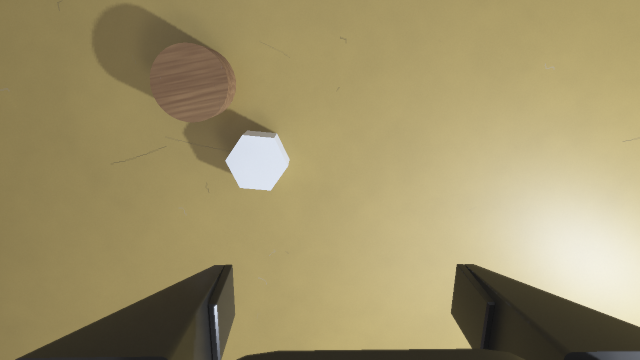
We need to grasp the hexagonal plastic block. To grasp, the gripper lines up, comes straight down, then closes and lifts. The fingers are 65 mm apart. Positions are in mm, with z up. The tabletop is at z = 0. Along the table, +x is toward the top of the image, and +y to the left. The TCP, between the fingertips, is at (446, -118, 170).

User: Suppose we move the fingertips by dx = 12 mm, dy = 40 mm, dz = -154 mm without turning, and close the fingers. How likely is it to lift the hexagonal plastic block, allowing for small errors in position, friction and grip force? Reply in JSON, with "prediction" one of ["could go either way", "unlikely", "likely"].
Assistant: {"prediction": "likely"}

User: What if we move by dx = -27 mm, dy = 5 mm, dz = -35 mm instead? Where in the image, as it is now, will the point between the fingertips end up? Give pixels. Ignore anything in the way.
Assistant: (322, 300)

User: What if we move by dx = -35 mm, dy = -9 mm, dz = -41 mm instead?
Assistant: (355, 308)

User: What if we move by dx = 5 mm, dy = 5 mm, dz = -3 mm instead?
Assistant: (327, 270)

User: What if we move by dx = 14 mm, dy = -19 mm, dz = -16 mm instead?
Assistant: (396, 224)

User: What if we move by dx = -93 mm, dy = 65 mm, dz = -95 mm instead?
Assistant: (218, 340)
